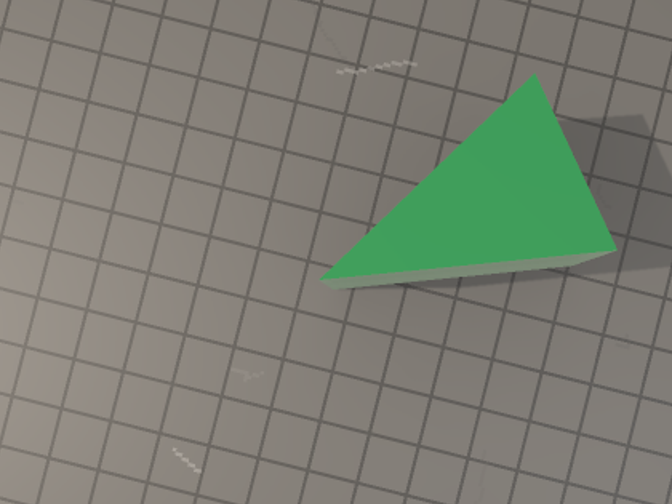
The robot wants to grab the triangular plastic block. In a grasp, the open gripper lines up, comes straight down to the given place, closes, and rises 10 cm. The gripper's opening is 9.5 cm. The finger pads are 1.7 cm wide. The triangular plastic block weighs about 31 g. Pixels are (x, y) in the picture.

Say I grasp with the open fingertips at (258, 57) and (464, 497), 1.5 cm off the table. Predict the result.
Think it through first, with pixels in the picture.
Way in: clear.
The fingers overlap it by 3.0 cm from their tips.
Width at the pads: 0.9 cm
Once gripped, the pads press on it about 20° from head-on.
Weight: about 31 g
Center of mass: (479, 215), 2.4 cm horizontally from the middle of where it's gripped
The pads can hold that.
Answer: It's held firmly, and lifts cleanly.
